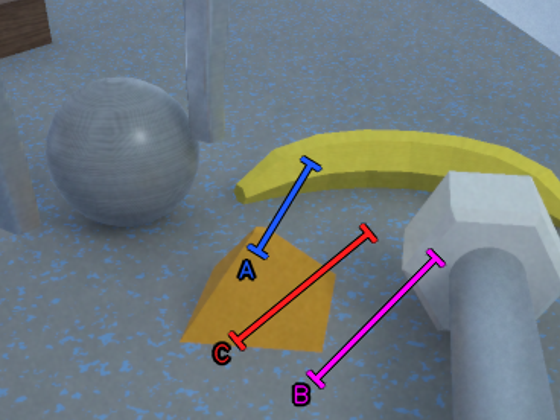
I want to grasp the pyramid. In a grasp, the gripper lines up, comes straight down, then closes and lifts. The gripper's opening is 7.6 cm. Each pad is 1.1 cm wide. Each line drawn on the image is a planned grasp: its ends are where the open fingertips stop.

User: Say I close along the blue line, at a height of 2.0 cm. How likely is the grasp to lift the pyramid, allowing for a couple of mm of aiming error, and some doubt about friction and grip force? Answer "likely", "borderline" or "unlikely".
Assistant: unlikely
